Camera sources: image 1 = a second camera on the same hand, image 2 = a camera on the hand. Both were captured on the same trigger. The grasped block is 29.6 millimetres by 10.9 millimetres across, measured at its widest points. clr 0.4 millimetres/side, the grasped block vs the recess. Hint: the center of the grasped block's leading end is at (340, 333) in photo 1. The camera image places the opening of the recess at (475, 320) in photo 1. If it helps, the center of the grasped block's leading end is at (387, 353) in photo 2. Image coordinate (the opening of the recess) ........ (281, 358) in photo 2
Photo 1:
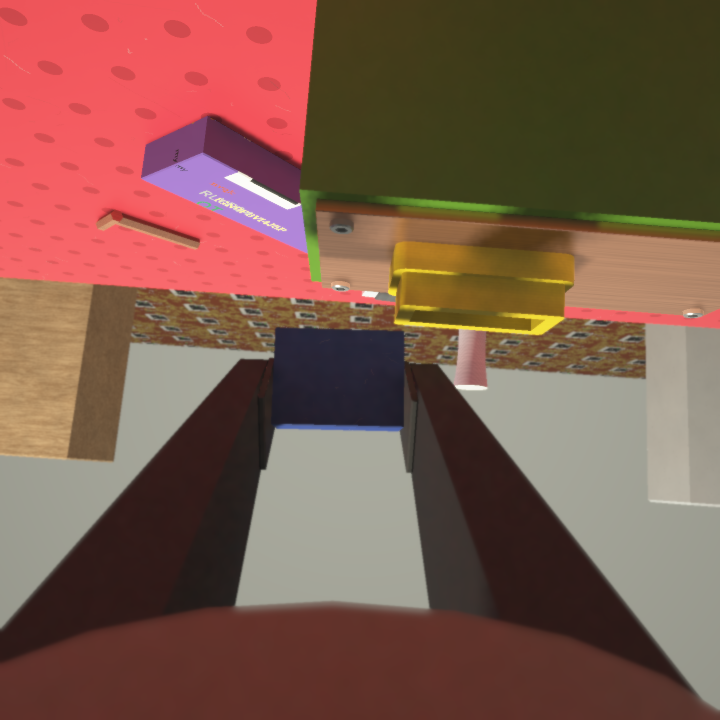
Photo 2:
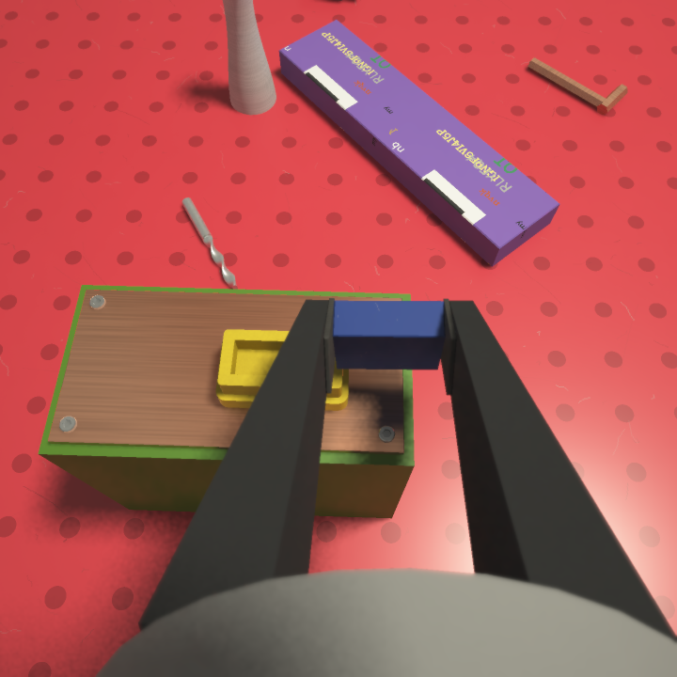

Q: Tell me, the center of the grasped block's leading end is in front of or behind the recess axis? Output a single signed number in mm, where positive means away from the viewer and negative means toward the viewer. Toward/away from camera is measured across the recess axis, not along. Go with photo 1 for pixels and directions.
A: -2.9
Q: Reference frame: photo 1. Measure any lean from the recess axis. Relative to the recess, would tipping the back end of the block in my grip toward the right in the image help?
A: No
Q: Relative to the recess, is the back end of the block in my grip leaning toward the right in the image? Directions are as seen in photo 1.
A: Yes
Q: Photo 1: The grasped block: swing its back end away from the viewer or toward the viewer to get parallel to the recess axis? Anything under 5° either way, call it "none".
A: none
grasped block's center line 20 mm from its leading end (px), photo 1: (337, 418)
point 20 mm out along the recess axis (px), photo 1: (472, 403)
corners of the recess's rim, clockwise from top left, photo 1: (414, 309), (545, 319), (530, 330), (409, 321)
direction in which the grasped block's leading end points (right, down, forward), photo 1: [0.02, -0.98, 0.19]
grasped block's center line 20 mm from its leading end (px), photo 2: (388, 322)
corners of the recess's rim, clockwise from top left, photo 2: (234, 339), (331, 342), (330, 377), (230, 374)
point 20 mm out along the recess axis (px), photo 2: (275, 328)
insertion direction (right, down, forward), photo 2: [0.00, 0.45, 0.89]
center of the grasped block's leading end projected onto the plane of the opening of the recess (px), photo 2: (385, 360)
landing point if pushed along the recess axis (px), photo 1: (341, 310)
